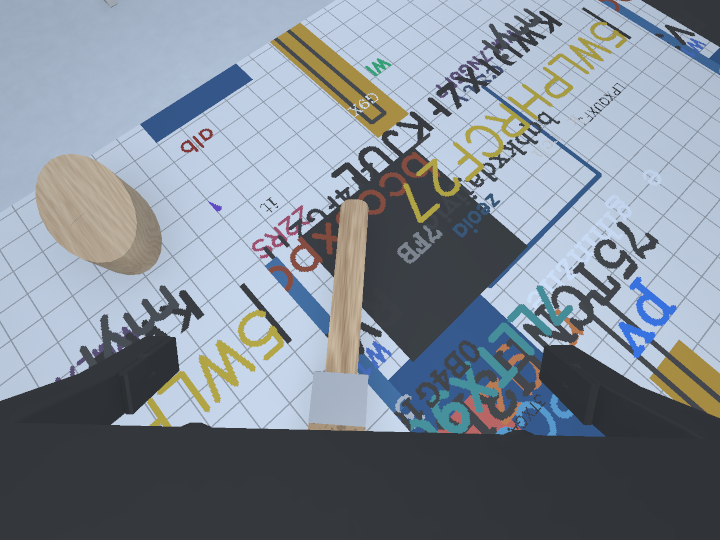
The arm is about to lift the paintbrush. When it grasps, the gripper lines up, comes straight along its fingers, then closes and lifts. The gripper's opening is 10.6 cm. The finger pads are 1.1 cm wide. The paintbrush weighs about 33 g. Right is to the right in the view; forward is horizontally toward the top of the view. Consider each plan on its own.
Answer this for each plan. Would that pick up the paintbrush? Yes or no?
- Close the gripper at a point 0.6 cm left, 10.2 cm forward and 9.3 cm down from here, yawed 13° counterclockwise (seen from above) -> Yes
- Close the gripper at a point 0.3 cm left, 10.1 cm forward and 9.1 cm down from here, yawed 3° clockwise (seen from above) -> Yes
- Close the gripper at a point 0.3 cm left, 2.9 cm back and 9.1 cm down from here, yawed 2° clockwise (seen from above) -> Yes
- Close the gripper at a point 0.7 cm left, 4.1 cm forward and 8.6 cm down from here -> No
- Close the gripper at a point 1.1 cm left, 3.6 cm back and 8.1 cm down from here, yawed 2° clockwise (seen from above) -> No
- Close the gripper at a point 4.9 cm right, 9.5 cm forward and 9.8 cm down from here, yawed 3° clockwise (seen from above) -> No
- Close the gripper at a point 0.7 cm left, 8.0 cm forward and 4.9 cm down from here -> No
